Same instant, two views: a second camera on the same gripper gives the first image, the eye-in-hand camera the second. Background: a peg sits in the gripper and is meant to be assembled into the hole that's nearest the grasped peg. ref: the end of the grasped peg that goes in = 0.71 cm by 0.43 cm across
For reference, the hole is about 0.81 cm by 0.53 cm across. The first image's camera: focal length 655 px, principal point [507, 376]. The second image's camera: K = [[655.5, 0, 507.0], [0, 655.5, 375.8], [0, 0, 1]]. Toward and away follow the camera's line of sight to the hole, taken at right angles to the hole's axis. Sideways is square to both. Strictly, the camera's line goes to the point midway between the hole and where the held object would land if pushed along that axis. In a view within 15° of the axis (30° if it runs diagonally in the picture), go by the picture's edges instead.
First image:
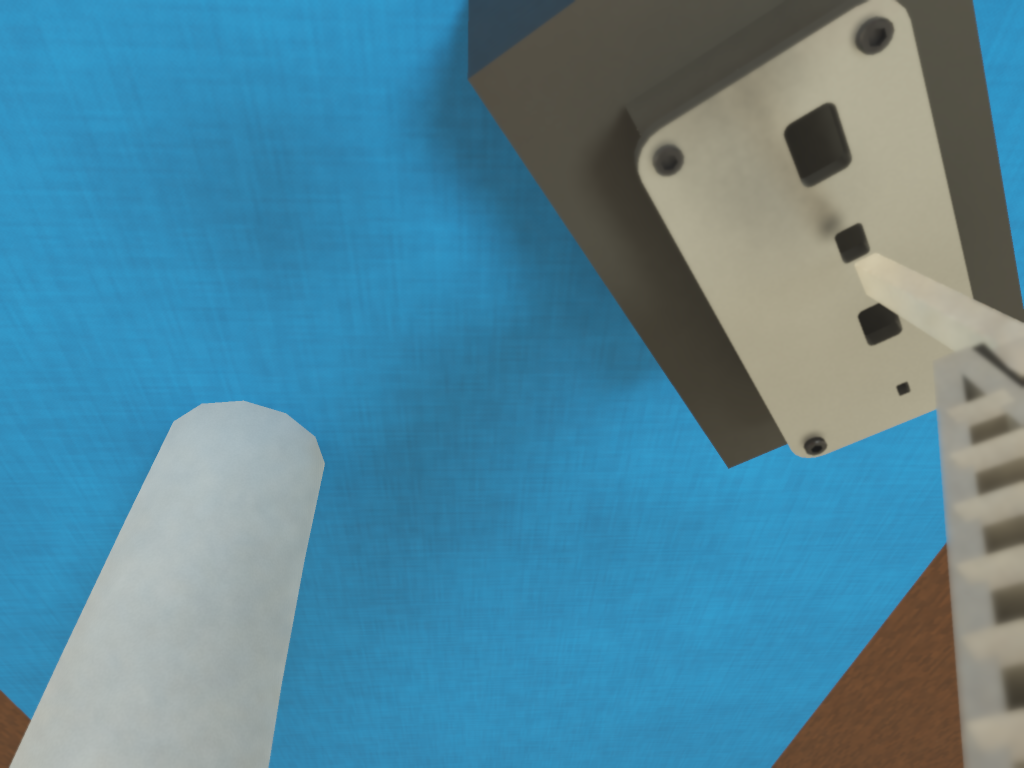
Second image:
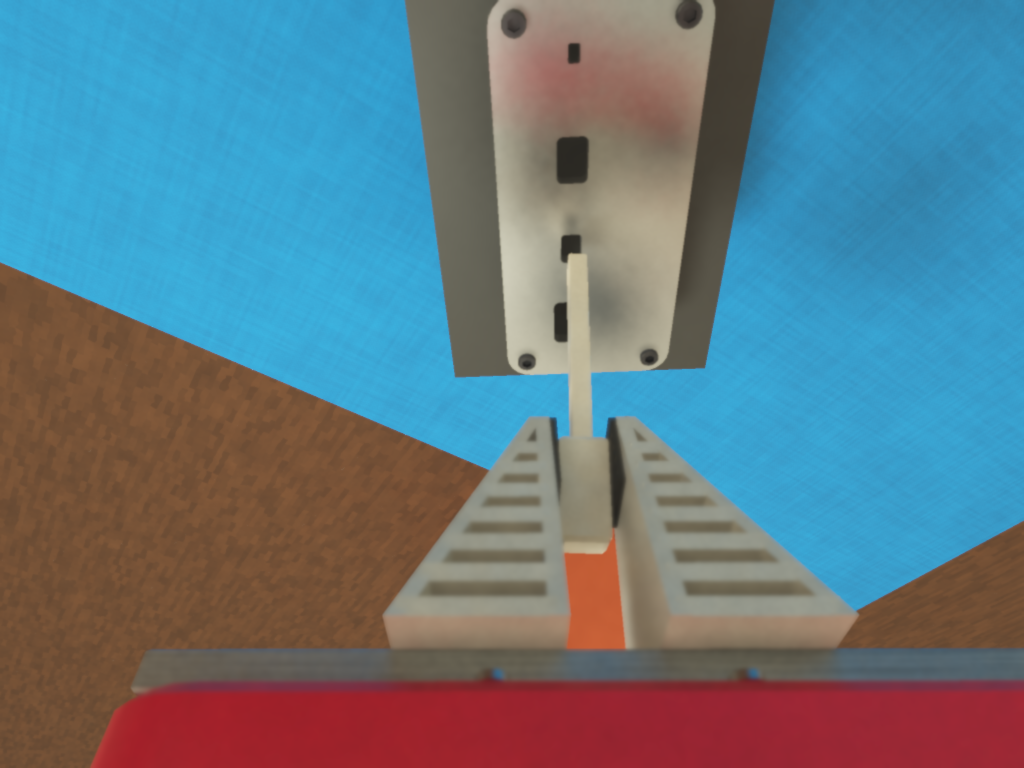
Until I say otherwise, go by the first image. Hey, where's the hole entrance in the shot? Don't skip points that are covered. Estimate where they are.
[852, 243]
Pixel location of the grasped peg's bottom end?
[872, 274]
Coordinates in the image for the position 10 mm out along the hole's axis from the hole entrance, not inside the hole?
[876, 270]
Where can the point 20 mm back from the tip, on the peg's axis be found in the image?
[923, 303]
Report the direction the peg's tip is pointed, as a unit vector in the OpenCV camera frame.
[0.11, -0.37, 0.92]
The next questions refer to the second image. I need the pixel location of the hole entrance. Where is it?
[571, 248]
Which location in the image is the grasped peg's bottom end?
[576, 262]
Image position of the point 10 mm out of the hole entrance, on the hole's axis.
[574, 269]
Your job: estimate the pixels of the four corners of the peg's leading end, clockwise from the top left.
[568, 253], [587, 253], [584, 272], [566, 271]
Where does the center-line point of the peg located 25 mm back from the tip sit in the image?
[578, 350]
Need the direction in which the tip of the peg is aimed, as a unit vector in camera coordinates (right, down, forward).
[0.03, -0.87, 0.49]
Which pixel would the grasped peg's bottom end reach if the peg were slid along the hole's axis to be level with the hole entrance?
[573, 244]
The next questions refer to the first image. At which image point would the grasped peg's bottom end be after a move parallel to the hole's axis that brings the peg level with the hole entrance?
[850, 249]
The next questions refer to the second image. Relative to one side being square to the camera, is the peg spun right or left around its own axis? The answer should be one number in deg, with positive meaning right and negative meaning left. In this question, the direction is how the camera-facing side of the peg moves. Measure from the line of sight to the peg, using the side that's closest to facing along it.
5.7
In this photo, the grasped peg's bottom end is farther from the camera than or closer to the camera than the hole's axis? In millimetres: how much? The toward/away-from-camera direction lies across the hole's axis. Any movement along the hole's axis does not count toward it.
1.1 mm closer
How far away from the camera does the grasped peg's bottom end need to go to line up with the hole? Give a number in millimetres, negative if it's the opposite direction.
1.1
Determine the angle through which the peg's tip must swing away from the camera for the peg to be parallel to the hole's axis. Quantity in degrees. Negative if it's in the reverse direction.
19.7
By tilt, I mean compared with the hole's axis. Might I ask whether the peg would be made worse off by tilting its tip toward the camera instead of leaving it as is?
Yes
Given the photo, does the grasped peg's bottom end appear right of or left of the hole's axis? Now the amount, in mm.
0.9 mm right
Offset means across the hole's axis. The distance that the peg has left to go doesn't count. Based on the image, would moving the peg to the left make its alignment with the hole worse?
No
